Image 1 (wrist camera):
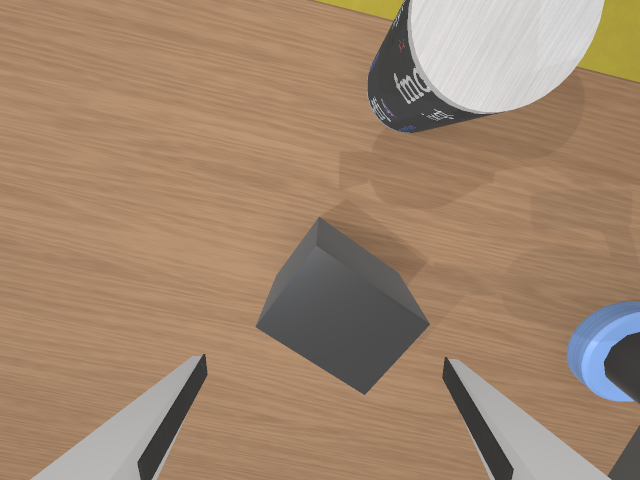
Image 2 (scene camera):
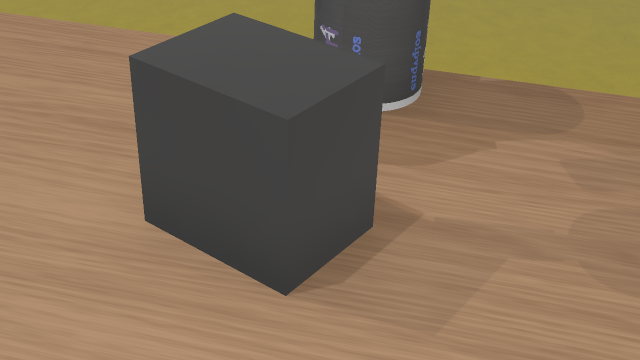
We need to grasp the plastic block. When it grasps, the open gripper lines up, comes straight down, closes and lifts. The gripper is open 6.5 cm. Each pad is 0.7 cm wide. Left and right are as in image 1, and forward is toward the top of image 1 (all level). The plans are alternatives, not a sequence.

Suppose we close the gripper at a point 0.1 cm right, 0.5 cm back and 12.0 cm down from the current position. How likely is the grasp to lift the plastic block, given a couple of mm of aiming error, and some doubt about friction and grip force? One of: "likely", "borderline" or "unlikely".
unlikely

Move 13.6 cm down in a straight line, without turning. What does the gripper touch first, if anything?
Nothing
